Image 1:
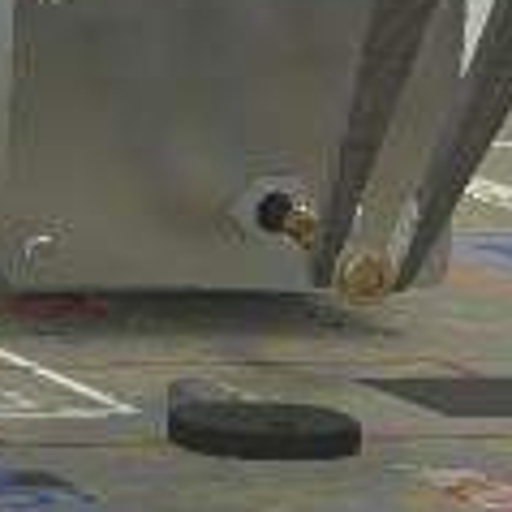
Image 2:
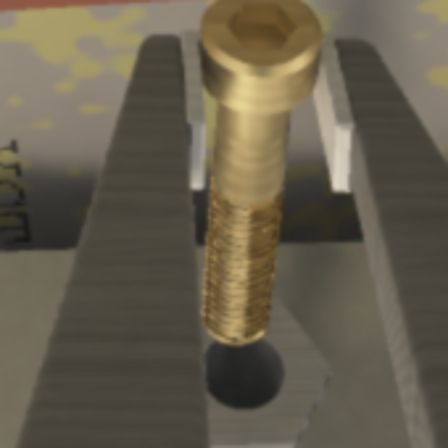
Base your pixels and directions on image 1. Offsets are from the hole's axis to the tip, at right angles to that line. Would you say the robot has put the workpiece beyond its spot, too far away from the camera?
Yes
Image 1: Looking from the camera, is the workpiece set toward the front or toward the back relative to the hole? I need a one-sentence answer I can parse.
It is set toward the back.
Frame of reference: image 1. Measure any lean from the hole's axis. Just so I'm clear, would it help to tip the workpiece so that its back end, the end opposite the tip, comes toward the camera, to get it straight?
Yes
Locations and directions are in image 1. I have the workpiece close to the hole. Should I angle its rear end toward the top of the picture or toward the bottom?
Top
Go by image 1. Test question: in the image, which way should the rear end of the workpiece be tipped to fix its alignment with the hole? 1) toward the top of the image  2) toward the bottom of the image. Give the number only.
1
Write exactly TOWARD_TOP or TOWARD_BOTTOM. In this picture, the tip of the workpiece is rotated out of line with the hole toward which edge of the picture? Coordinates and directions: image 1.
TOWARD_TOP
